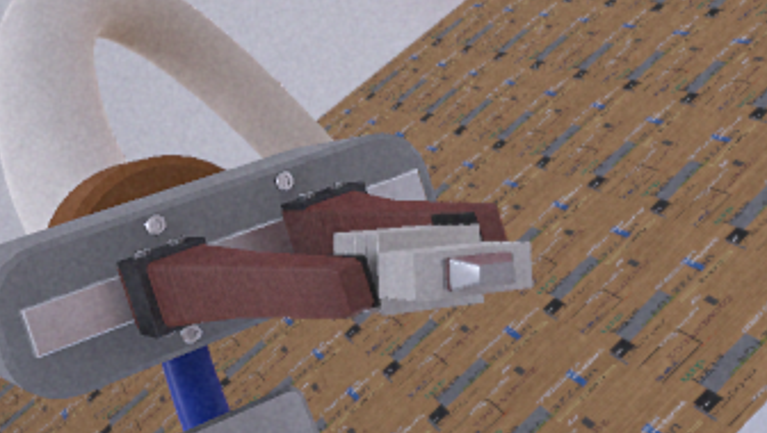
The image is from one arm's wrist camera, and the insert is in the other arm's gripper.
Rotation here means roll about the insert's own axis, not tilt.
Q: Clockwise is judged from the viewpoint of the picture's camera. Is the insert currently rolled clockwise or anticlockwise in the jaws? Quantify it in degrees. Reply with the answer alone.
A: Clockwise, 15°
